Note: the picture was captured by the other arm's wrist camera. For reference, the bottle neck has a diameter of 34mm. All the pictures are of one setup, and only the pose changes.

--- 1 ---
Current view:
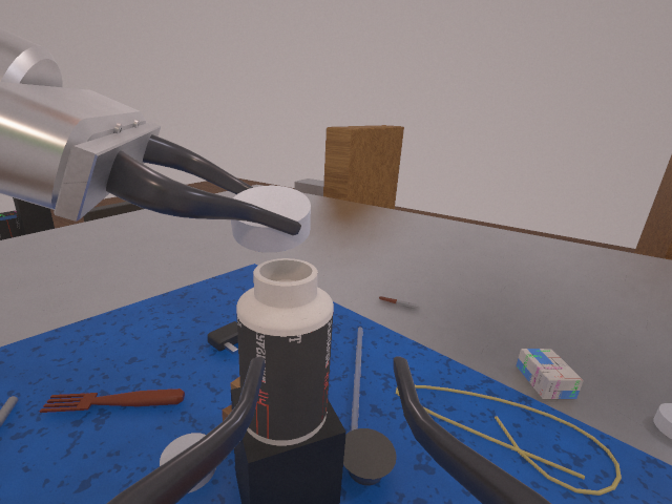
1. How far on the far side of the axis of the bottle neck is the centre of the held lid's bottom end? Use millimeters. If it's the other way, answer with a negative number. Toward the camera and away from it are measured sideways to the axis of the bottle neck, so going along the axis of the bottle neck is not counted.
-1.2
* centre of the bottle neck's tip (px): (286, 270)
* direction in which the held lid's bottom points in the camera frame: [-0.05, 0.79, 0.61]
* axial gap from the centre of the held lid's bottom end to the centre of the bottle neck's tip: 23.3 mm

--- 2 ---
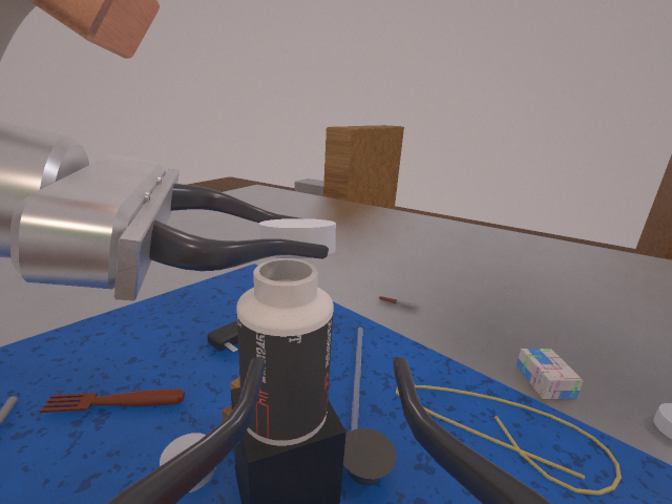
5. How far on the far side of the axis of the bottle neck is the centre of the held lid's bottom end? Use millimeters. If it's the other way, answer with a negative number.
-2.9
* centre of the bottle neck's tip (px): (286, 270)
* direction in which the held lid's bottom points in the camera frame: [-0.01, 0.98, 0.19]
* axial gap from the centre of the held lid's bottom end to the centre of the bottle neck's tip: 12.5 mm

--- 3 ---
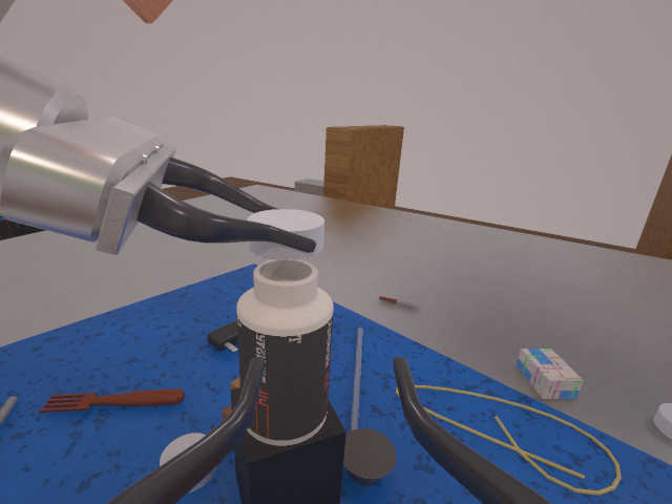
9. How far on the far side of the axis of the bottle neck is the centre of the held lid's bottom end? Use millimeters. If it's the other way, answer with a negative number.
0.0
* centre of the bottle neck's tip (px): (286, 270)
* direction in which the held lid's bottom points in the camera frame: [-0.05, 0.93, 0.36]
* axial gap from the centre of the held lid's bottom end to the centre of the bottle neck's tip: 14.0 mm

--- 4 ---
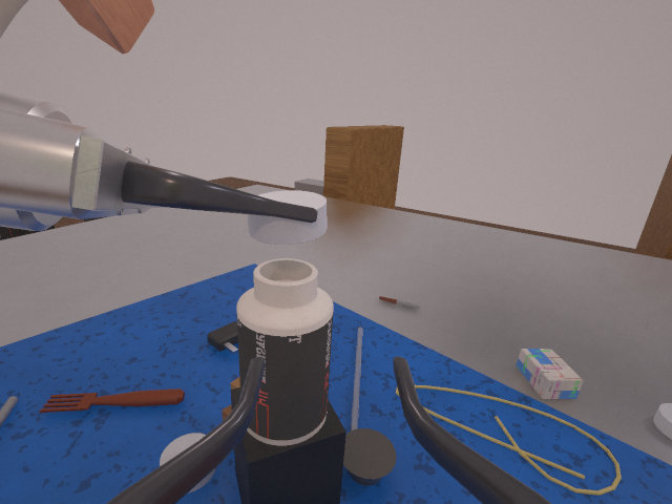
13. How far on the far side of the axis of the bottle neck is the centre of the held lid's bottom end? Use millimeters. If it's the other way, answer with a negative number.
-4.2
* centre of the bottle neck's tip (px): (286, 270)
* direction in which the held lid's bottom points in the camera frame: [0.01, 0.91, 0.42]
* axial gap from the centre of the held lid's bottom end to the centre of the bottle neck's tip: 24.4 mm

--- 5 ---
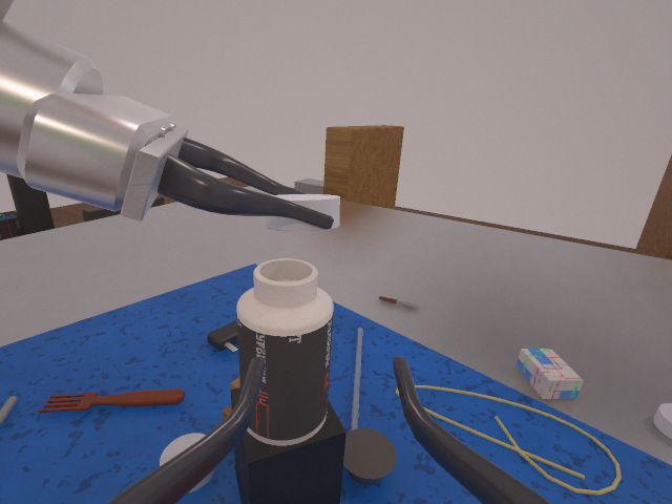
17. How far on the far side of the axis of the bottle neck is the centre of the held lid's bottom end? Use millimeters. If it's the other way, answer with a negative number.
0.9
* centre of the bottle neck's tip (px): (286, 270)
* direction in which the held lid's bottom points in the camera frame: [0.00, 0.98, 0.22]
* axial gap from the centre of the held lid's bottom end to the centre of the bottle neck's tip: 25.1 mm

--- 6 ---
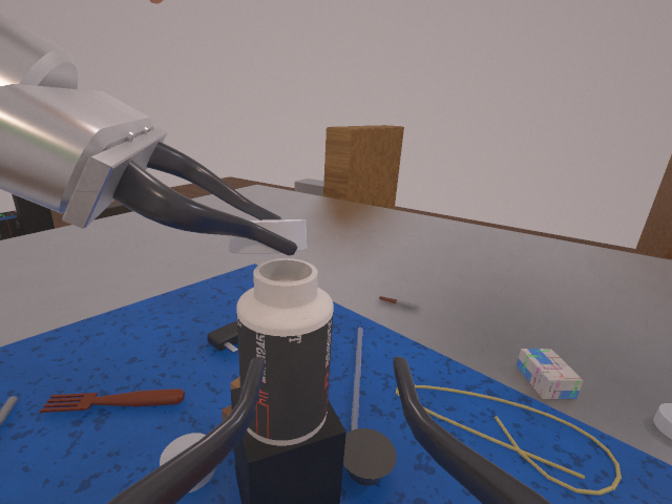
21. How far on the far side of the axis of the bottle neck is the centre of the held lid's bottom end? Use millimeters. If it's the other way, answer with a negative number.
-4.7
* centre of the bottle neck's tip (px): (286, 270)
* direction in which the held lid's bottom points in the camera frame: [0.02, 0.99, 0.11]
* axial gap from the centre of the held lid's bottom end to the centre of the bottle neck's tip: 13.7 mm

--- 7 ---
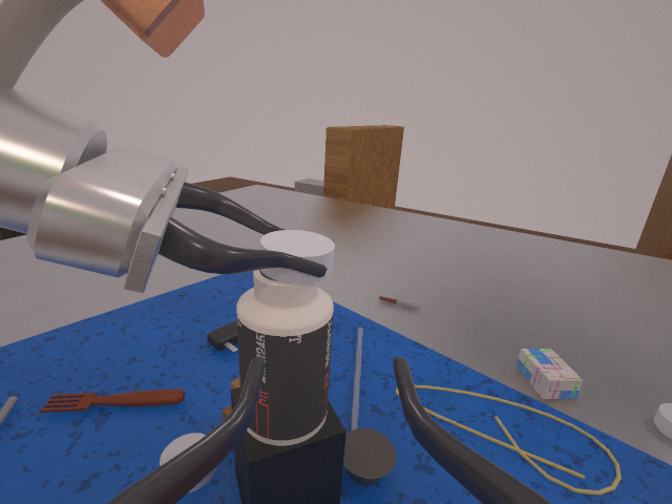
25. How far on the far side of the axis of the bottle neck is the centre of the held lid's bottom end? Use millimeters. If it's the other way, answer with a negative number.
0.7
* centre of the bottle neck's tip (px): (286, 270)
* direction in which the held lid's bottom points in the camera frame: [-0.10, 0.92, 0.37]
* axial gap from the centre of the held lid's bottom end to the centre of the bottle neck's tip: 1.5 mm

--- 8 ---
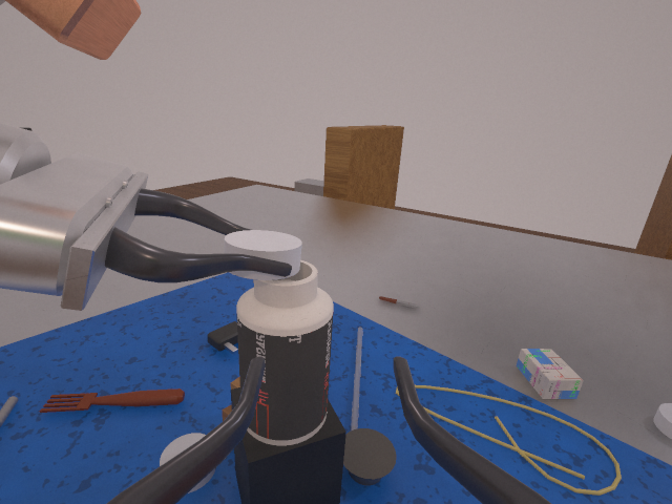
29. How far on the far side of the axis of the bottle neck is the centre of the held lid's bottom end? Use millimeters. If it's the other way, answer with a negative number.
-2.8
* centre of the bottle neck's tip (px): (286, 270)
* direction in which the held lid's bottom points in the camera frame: [-0.11, 0.95, 0.28]
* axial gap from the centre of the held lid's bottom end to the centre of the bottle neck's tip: 3.7 mm
